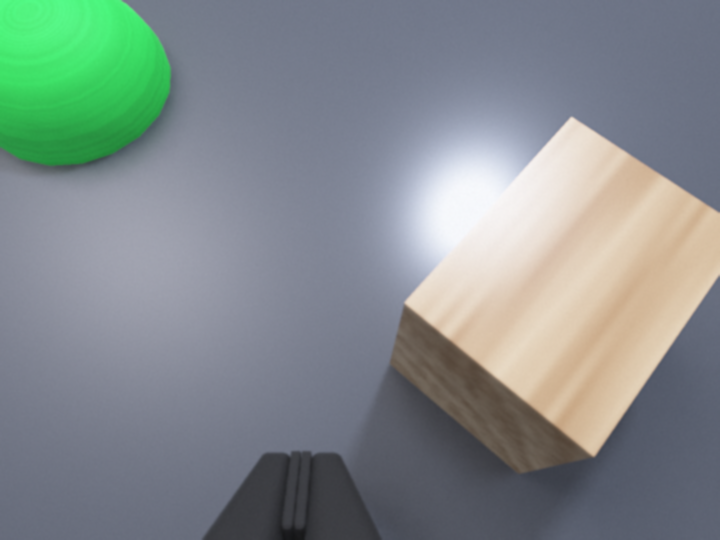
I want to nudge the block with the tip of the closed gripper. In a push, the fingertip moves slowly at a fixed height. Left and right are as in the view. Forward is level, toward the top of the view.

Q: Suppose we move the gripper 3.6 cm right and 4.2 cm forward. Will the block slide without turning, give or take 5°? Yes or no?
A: No
